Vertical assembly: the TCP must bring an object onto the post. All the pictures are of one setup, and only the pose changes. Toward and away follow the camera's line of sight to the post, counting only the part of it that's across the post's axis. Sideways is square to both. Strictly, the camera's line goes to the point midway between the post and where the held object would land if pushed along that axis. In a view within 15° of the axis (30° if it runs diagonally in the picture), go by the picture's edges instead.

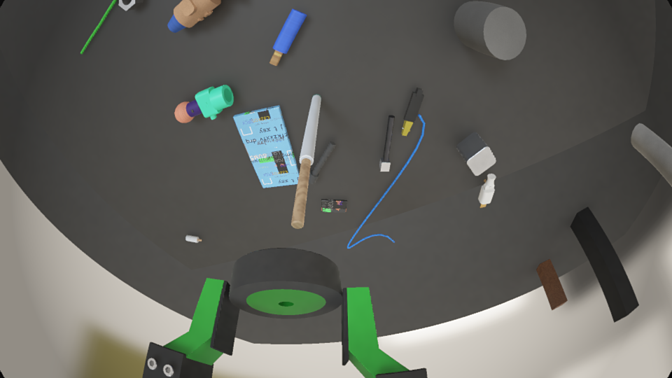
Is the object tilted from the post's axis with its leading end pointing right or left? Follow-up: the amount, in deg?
Left, 6°
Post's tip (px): (297, 225)
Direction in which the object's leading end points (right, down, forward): [-0.11, -0.69, 0.72]
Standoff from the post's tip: 21 mm

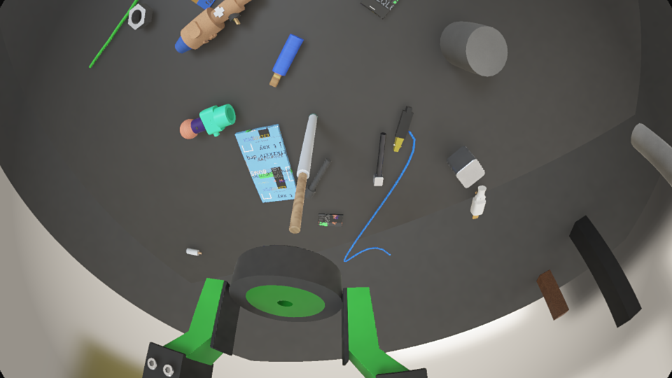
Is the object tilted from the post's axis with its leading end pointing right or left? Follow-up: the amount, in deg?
0°
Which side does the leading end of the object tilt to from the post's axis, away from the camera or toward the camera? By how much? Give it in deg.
0°
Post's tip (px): (294, 230)
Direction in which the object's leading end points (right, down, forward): [-0.02, -0.63, 0.78]
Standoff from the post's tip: 27 mm

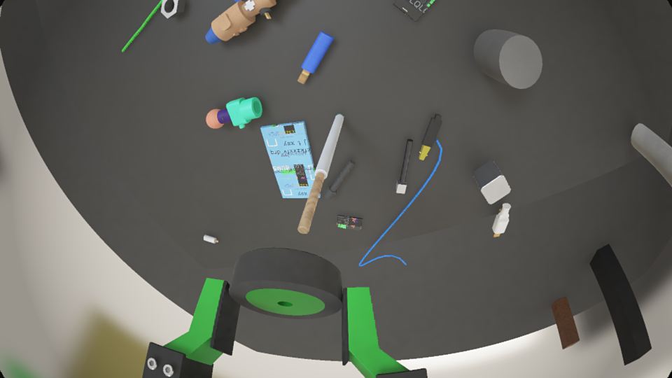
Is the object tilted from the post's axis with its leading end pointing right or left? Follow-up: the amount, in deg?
Left, 9°
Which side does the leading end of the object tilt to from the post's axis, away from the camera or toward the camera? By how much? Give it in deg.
Toward, 2°
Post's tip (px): (302, 230)
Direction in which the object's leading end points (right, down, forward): [-0.01, -0.68, 0.73]
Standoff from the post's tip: 26 mm

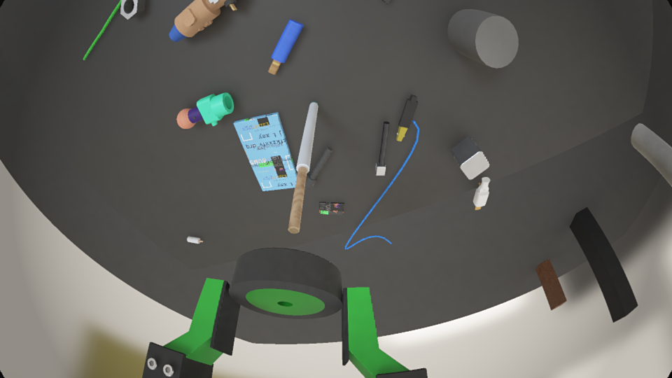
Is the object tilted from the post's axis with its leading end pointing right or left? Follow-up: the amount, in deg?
0°
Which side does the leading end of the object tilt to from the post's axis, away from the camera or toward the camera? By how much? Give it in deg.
0°
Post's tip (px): (293, 230)
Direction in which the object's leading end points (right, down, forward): [-0.01, -0.68, 0.73]
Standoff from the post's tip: 25 mm

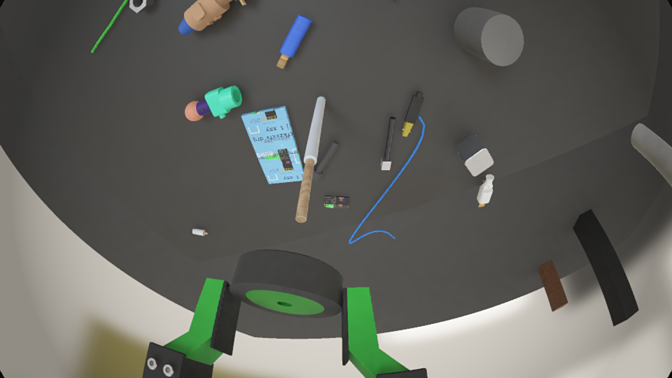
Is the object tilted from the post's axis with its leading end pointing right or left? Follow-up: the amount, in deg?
Right, 2°
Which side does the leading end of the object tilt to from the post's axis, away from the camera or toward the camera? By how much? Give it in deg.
Toward, 3°
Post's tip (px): (300, 220)
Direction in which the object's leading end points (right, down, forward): [0.07, -0.72, 0.69]
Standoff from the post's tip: 31 mm

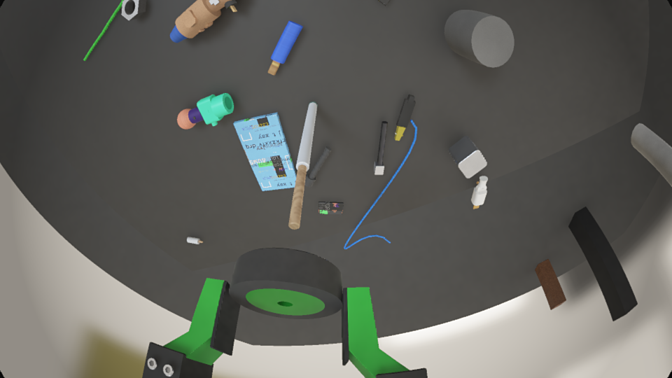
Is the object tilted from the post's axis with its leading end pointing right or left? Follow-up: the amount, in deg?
0°
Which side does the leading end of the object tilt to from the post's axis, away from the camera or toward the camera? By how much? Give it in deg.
0°
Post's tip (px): (294, 226)
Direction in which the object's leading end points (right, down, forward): [-0.01, -0.68, 0.73]
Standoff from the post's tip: 28 mm

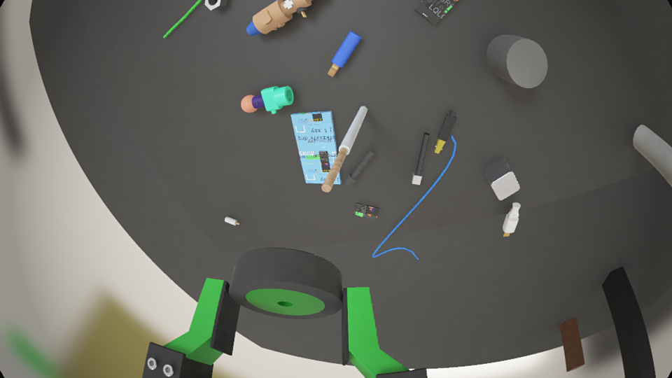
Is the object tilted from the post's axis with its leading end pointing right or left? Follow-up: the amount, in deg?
Left, 16°
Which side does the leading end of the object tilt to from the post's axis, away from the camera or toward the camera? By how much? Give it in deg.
0°
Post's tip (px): (325, 188)
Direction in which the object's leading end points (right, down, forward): [-0.01, -0.68, 0.73]
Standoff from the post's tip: 58 mm

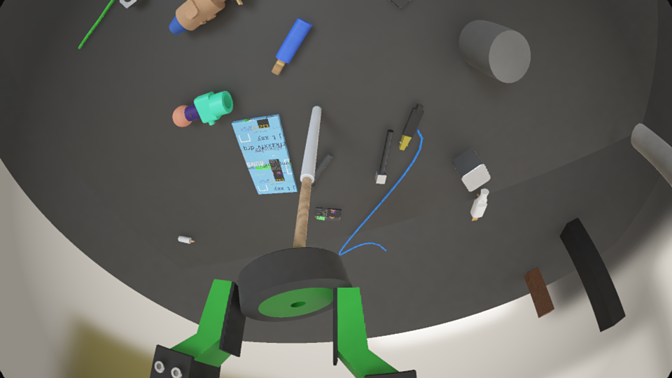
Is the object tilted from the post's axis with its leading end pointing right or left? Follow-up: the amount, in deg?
Left, 16°
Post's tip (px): (299, 248)
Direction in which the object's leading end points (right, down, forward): [-0.29, -0.67, 0.68]
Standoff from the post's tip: 15 mm
